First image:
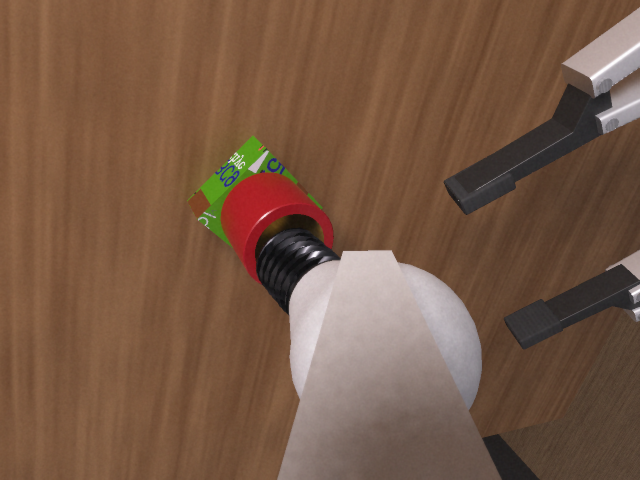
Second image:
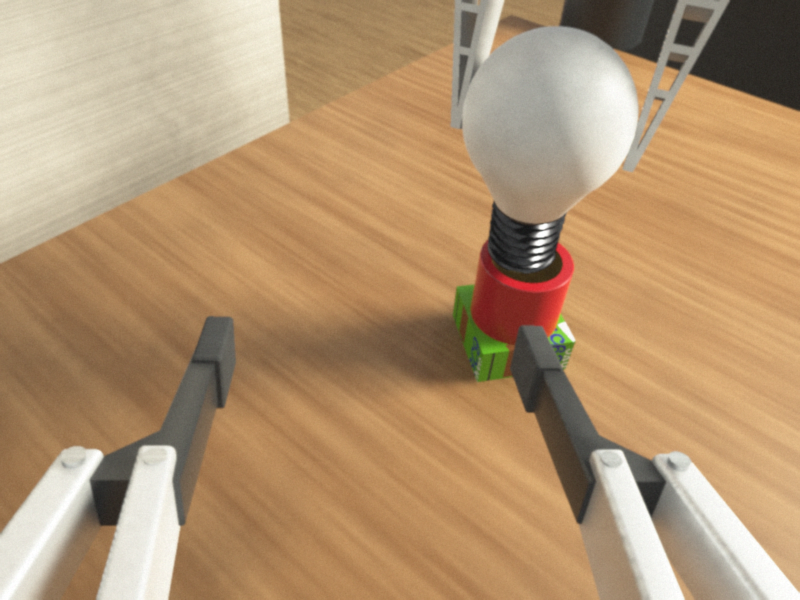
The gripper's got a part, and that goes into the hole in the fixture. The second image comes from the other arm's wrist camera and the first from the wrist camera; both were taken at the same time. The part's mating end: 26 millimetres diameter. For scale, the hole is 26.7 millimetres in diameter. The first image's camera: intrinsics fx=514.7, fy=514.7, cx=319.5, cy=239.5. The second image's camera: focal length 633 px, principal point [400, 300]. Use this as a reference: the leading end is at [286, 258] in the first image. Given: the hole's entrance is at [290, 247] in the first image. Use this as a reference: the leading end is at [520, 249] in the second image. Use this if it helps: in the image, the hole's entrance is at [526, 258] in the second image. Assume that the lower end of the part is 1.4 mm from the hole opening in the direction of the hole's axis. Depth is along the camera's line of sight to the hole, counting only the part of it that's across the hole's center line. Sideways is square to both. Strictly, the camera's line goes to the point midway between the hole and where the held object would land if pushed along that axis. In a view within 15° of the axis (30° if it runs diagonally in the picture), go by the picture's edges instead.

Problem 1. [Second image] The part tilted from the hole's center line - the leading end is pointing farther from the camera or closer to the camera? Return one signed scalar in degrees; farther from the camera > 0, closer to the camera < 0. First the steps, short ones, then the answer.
Leading end at [520, 249]
50 mm back along its center line: [543, 138]
If it were straight, that would be at [548, 129]
The difference has a component of 8.5 px closer to the camera
At about 1.6 px/mm, that's 8.5 / 1.6 = 5.3 mm
Its back end leans asin(5.3 / 50) = 6° that way, so its leading end points farther from the camera
=> +6
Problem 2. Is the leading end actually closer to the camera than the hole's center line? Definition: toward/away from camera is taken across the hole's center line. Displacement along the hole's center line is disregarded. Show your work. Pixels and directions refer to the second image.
The second image: leading end at [520, 249], hole at [526, 258]
The first image: leading end at [286, 258], hole at [290, 247]
Let g be the gap along the axis, d the offset away from the second image's camera, and s the offset to the right in the second image
s ≈ -2.9 mm
In the second image it looks 2.7 mm out along the axis: 0.77 g + 0.64 d + 0.01 s = 2.7
In the first image it looks -3.5 mm across the axis (right is positive): -0.94 d + 0.35 s = -3.5
Solving: g = 1.3 mm, d = 2.6 mm
=> no
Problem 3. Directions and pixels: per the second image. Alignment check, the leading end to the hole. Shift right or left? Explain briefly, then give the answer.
Leading end at [520, 249], hole at [526, 258]
Gap along the axis ≈ 1.4 mm
Pushed straight in, it lands at [520, 252]
Its miss has a component of 8.0 px left
Scale that way ≈ 2.72 px/mm
Offset = 8.0 / 2.72 = 2.9 mm
=> right
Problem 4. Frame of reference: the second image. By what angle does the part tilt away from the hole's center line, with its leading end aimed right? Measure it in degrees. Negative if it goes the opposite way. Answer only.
+1
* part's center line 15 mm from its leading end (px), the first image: [307, 279]
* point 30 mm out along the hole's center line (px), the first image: [326, 293]
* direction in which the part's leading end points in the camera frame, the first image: [-0.52, -0.44, 0.74]
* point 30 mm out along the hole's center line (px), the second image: [542, 192]
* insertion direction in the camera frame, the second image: [-0.04, 0.71, 0.71]
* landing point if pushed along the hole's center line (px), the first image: [285, 256]
